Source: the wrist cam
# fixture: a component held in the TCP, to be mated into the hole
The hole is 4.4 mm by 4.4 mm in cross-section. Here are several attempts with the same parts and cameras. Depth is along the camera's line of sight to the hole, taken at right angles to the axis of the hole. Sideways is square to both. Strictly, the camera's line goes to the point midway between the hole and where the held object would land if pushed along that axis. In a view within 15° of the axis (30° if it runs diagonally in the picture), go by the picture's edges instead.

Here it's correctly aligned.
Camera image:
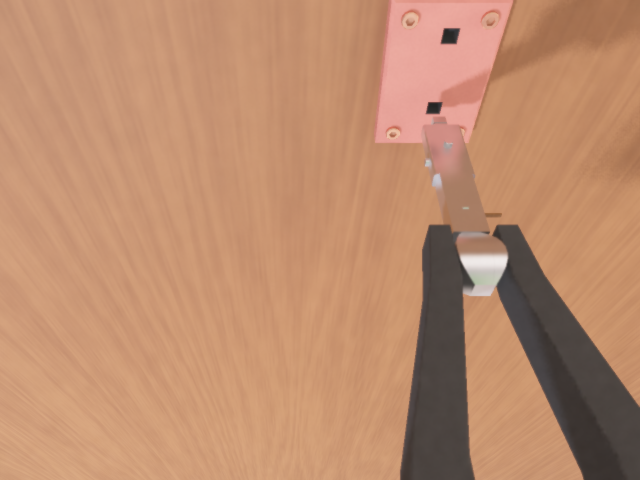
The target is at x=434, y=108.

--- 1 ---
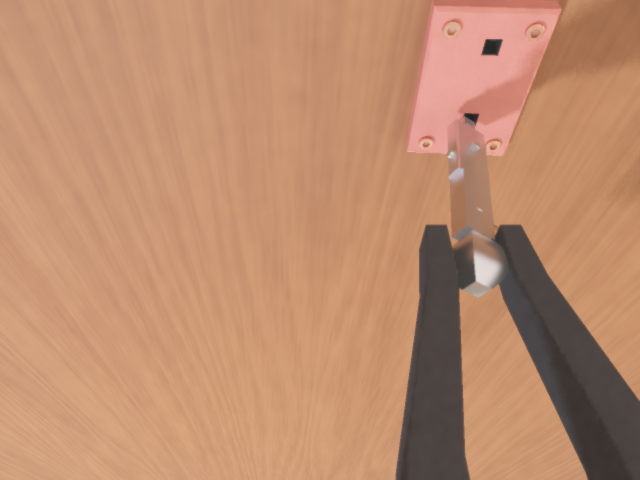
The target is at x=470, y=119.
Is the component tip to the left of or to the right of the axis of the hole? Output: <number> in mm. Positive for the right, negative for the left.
-1.7

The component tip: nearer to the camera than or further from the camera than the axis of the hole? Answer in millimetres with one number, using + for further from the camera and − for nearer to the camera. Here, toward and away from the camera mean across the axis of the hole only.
-0.8

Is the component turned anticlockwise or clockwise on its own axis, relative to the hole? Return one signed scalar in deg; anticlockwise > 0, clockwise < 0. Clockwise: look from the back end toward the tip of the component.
-28

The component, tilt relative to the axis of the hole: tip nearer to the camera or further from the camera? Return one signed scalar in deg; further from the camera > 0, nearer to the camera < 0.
2

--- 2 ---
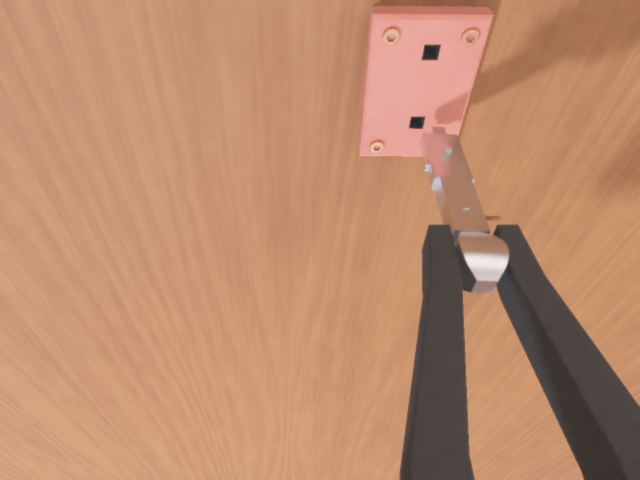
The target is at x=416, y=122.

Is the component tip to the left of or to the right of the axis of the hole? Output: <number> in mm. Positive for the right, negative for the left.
5.3

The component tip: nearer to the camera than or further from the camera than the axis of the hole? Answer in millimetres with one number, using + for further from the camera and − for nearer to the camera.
2.3

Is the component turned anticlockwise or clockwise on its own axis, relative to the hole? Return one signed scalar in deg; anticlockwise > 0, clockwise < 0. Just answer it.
-3

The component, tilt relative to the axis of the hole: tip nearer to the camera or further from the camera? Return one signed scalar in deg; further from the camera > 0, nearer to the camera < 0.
3

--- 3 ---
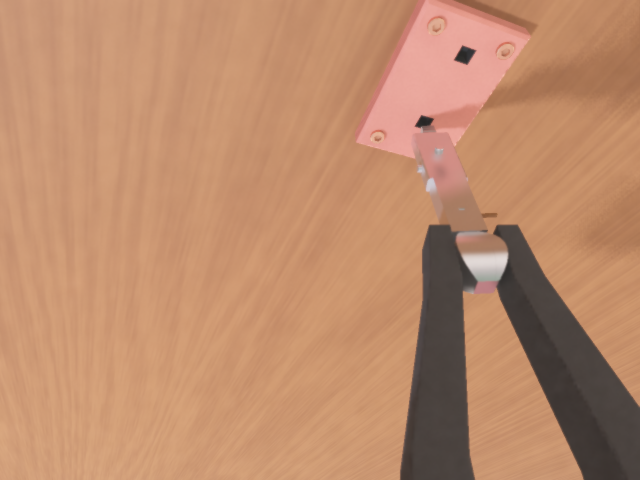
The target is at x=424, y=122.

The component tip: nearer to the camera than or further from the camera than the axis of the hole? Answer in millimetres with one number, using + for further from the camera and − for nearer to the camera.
1.2

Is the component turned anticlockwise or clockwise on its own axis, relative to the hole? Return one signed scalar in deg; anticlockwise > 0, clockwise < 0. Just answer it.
19

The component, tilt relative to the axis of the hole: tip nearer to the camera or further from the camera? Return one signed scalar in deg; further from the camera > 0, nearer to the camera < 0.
2

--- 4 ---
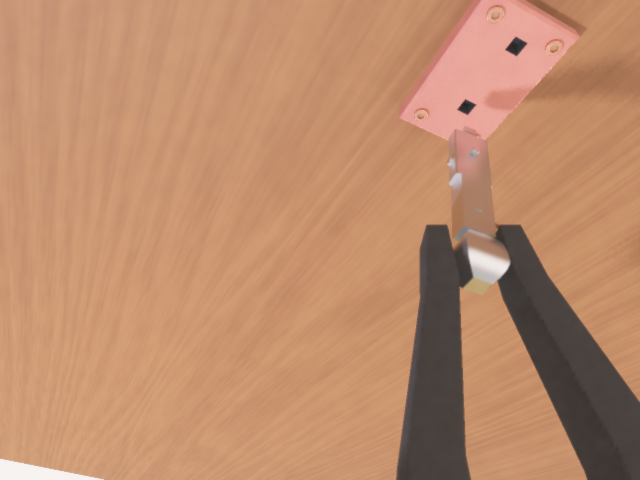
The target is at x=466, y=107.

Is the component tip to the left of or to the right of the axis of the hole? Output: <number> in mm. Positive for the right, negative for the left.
-1.6

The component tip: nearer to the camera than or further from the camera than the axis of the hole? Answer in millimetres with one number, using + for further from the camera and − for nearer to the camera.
-1.6

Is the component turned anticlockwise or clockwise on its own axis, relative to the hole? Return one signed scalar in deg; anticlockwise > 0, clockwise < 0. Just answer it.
7

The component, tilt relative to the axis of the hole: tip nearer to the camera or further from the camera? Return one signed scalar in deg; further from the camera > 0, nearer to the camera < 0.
4

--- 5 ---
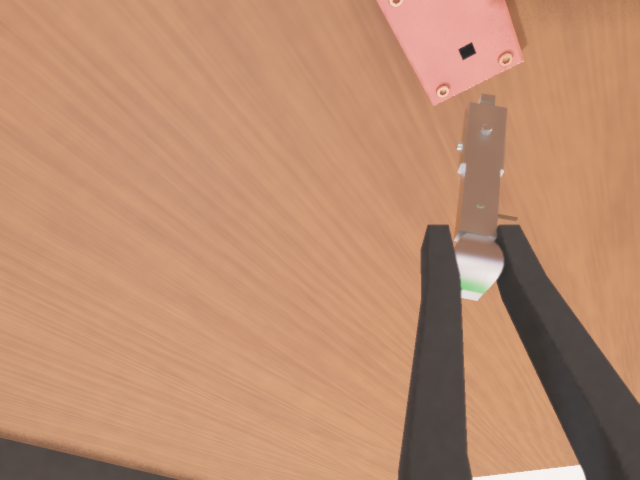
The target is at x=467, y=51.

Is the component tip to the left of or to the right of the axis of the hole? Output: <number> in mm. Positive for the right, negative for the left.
0.0

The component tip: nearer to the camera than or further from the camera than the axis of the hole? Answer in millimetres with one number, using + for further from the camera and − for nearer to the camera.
0.0

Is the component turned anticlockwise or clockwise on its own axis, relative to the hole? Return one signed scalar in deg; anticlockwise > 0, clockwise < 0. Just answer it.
-33

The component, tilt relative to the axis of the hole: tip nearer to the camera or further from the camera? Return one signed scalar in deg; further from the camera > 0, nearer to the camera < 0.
-2

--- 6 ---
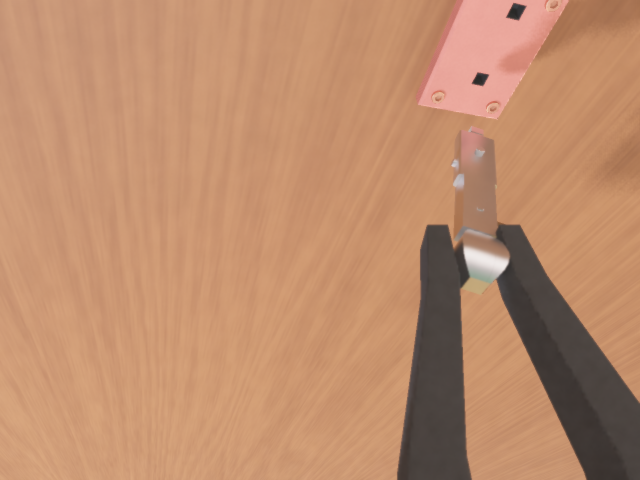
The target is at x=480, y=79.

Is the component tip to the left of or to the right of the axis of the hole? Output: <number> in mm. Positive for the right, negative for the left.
-8.5

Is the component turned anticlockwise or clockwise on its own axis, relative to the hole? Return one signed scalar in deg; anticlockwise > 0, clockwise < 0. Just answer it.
1

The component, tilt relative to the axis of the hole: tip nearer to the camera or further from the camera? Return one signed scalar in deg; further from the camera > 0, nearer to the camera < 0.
10
